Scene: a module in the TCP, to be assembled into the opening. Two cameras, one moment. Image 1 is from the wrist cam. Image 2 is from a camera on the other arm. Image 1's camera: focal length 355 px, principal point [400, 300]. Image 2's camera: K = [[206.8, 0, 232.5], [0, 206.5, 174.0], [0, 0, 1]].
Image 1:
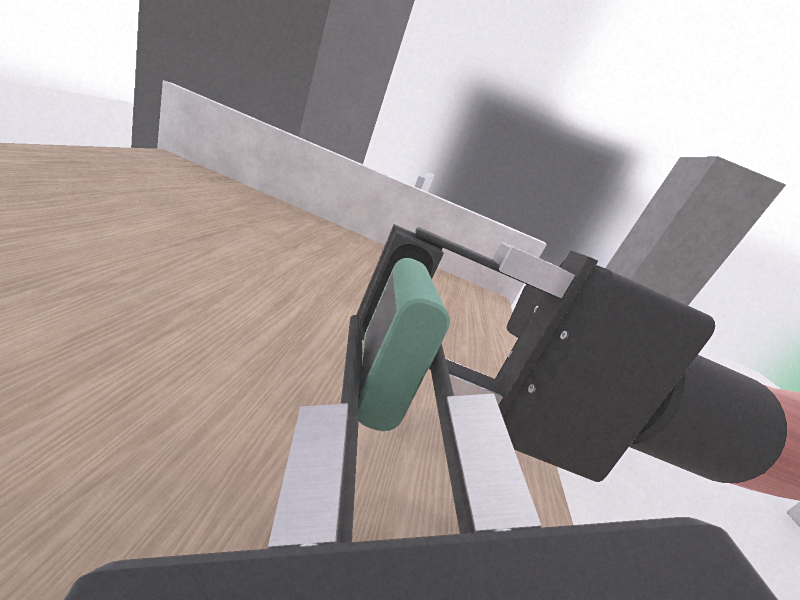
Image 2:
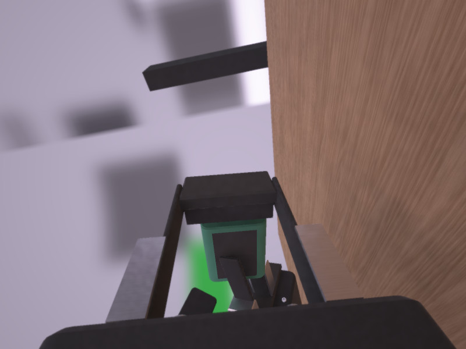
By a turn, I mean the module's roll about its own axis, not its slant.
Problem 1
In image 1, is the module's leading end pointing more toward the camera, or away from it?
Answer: Away
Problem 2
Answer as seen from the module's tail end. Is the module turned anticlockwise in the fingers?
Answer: No
